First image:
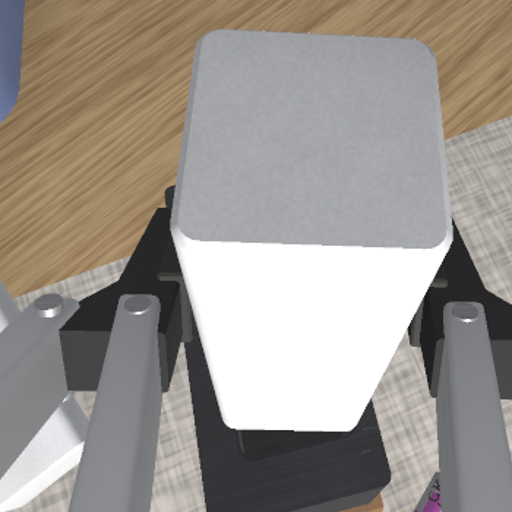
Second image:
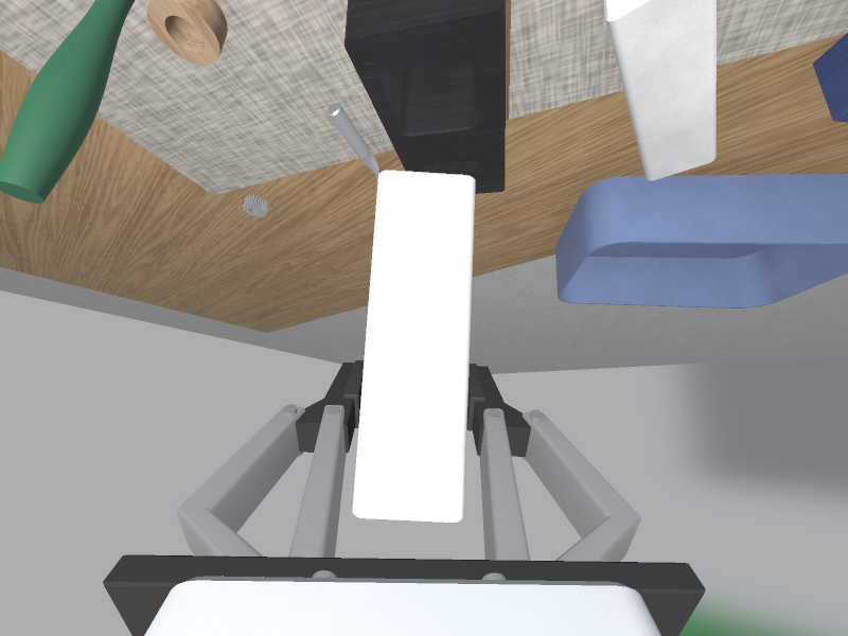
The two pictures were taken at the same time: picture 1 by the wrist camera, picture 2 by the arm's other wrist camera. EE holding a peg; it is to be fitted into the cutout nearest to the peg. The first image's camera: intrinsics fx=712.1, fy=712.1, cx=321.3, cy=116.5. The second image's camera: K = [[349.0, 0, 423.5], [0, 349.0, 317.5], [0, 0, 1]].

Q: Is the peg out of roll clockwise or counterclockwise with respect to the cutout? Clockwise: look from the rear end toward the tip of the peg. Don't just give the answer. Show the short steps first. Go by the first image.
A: Across its tip, its midline runs from x=230, y=358 to x=354, y=362
Matched to the cutout, that would run from x=230, y=374 to x=352, y=346
So it's rolled about 14° clockwise
Final answer: Clockwise
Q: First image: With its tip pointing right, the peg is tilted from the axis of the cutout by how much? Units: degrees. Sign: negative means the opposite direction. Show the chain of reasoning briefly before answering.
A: Tip at x=292, y=360
50 mm back along its center line: x=297, y=308
If it were straight, that would be at x=294, y=308
The difference has a component of 3.4 px right
At about 3.84 px/mm, that's 3.4 / 3.84 = 0.9 mm
Its rear end leans asin(0.9 / 50) = 1° that way, so its tip points left
Final answer: -1
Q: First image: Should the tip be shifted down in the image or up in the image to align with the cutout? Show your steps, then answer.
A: Tip at x=292, y=360, cutout at x=288, y=386
Gap along the axis ≈ 51.4 mm
Pushed straight in, it lands at x=291, y=396
Its miss has a component of 10.0 px down in the image
Scale that way ≈ 2.75 px/mm
Offset = 10.0 / 2.75 = 3.6 mm
Final answer: Up
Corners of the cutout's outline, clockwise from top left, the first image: x=223, y=344, x=329, y=320, x=357, y=432, x=242, y=461
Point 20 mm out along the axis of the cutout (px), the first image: x=288, y=373
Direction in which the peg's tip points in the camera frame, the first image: [-0.06, 0.55, 0.83]
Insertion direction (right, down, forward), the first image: [-0.04, 0.55, 0.83]
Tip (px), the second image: x=426, y=195
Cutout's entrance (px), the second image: x=431, y=103
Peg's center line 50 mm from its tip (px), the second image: x=420, y=298
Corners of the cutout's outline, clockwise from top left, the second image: x=376, y=75, x=470, y=60, x=477, y=127, x=402, y=136
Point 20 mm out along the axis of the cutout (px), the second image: x=430, y=139
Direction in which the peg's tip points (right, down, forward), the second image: [0.05, -0.99, 0.14]
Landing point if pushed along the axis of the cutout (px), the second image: x=429, y=98
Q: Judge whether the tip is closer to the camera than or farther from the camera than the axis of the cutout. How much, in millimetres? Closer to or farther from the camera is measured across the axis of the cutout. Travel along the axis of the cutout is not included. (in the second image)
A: Closer, 3.6 mm
